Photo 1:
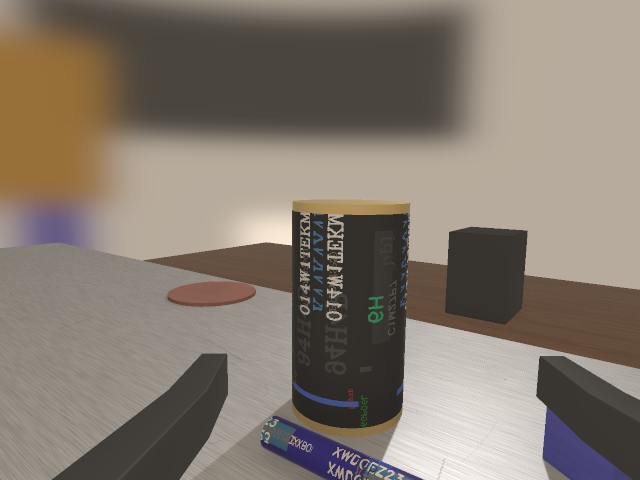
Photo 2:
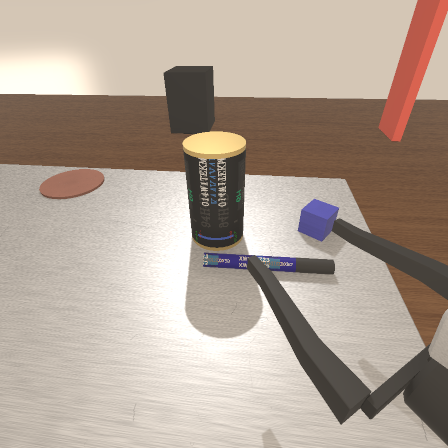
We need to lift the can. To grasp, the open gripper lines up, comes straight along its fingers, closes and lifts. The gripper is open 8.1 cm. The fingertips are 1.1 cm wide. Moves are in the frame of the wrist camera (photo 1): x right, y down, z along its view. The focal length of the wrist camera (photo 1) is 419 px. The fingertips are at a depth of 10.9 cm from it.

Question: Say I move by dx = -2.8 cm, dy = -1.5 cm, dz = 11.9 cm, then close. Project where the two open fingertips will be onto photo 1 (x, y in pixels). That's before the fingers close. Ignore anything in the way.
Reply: [224, 277] and [373, 278]

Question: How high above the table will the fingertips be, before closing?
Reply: 8.1 cm

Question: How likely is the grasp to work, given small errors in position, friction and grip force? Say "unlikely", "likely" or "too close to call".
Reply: unlikely
